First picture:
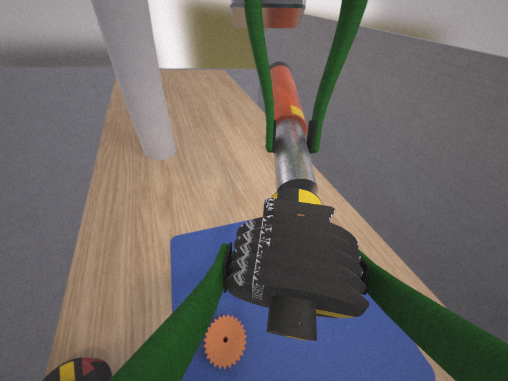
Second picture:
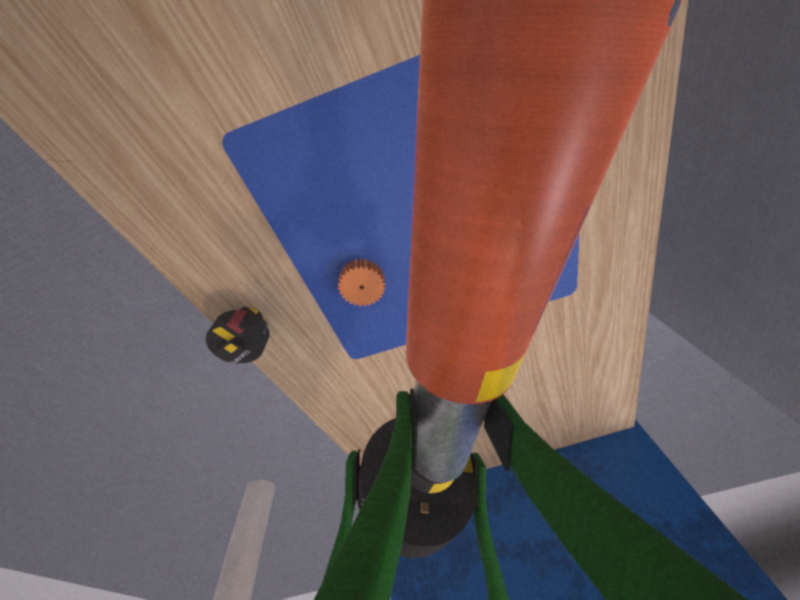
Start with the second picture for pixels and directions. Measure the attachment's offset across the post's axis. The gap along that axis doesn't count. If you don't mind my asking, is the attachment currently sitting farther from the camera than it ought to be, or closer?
farther
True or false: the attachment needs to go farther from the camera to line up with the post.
False
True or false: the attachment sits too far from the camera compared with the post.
True
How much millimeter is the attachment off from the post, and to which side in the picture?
2 mm to the left
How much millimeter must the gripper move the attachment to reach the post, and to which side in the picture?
2 mm to the right
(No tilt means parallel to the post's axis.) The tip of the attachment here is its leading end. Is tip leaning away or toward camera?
away
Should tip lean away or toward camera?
toward
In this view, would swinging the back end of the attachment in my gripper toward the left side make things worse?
Yes
